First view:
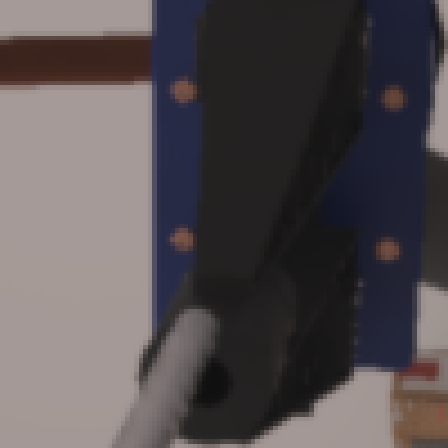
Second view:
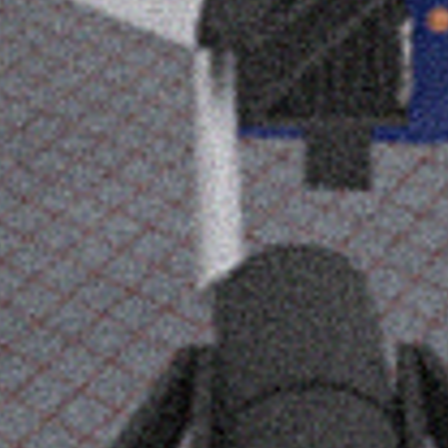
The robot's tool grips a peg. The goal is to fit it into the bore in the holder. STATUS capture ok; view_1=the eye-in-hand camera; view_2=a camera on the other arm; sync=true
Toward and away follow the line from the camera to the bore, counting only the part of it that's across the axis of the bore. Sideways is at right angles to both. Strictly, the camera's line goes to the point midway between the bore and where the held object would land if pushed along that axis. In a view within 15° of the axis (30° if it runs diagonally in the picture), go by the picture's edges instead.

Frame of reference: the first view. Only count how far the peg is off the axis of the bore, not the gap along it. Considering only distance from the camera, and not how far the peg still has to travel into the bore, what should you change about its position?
Move it farther from the camera
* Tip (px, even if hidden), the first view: (197, 328)
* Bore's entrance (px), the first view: (205, 382)
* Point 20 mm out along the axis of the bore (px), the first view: (183, 434)
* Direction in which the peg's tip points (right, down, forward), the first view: [0.22, -0.18, 0.96]
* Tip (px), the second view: (221, 296)
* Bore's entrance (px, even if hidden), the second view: (294, 310)
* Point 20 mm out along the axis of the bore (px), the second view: (285, 218)
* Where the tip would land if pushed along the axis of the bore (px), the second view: (221, 305)
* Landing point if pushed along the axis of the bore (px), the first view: (199, 324)

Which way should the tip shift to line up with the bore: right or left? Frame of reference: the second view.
Right
